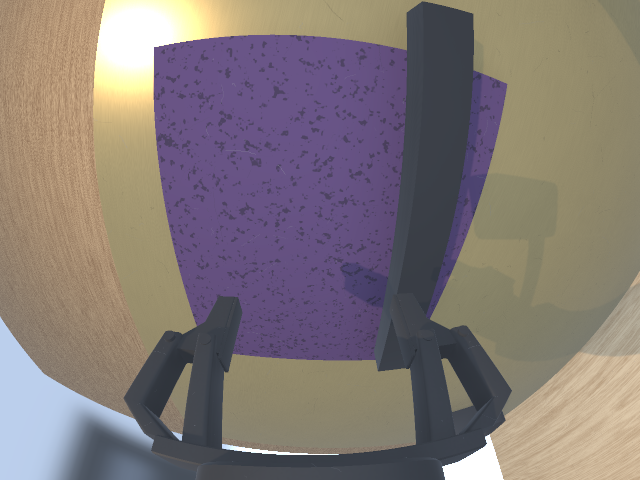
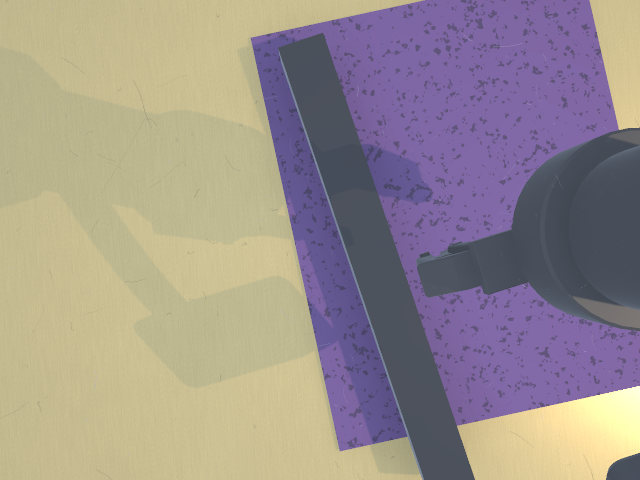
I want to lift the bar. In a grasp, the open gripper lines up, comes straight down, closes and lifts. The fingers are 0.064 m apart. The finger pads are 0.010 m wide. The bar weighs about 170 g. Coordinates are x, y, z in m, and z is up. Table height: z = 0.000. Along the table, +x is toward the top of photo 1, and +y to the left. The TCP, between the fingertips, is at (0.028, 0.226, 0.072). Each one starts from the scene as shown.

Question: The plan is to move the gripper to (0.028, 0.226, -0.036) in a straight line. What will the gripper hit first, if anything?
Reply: The bar

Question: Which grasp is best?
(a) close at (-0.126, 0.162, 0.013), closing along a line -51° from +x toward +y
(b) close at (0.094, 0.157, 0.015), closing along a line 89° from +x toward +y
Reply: (b)

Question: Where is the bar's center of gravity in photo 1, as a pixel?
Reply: (419, 239)

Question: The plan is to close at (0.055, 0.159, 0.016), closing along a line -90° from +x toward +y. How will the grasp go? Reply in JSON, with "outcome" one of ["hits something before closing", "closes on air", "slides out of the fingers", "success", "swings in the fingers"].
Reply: {"outcome": "success"}

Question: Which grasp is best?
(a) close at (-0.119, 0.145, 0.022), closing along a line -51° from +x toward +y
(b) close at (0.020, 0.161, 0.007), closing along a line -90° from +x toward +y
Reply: (b)

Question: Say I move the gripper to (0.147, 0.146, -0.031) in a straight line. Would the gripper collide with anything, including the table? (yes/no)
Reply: yes

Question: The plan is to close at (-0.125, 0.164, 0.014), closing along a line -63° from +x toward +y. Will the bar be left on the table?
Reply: Yes.

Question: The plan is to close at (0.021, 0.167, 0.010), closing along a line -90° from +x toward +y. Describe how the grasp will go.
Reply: It's held firmly, and lifts cleanly.

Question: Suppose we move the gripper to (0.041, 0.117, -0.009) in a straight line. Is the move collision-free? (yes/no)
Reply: no

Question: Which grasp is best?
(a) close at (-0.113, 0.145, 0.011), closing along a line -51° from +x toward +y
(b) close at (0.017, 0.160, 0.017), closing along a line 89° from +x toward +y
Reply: (b)
